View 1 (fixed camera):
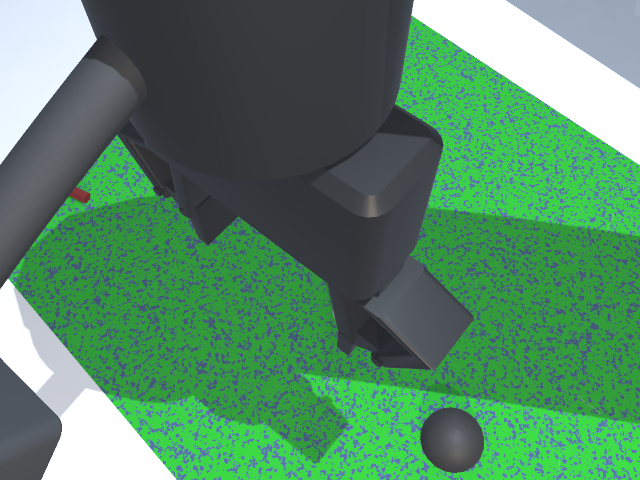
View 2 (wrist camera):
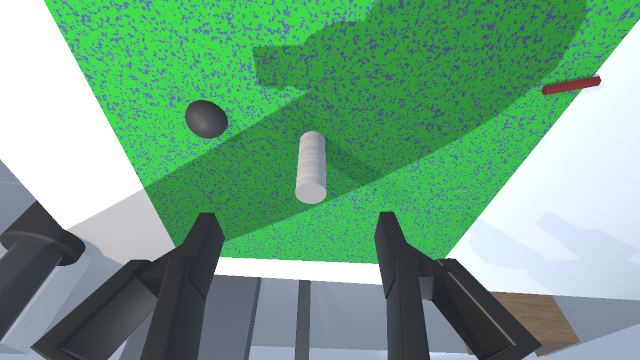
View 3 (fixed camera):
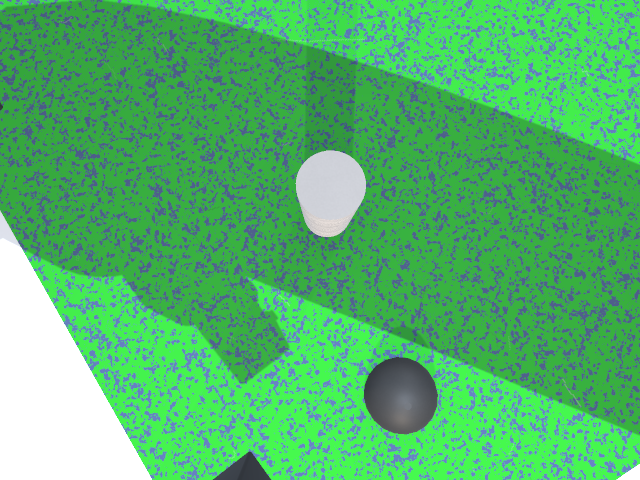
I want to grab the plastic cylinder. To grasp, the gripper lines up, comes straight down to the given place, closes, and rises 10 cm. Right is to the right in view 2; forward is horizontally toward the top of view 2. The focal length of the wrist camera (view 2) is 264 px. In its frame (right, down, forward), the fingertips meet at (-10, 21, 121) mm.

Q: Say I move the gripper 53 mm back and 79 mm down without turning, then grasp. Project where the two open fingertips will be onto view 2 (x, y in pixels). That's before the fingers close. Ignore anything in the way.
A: (262, 185) and (351, 185)

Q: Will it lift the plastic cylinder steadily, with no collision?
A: Yes.

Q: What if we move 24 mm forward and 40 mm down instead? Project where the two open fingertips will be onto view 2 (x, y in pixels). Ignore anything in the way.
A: (228, 132) and (371, 131)

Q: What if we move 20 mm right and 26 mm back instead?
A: (270, 254) and (407, 254)

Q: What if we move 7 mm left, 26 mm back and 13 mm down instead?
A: (224, 234) and (353, 234)

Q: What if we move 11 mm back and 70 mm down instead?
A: (251, 151) and (357, 150)

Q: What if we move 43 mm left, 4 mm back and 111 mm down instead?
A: (204, 111) and (298, 110)

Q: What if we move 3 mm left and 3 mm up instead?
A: (211, 231) and (371, 231)

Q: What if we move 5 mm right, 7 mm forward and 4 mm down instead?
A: (229, 210) and (388, 210)

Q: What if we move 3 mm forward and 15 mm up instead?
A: (208, 251) and (383, 251)
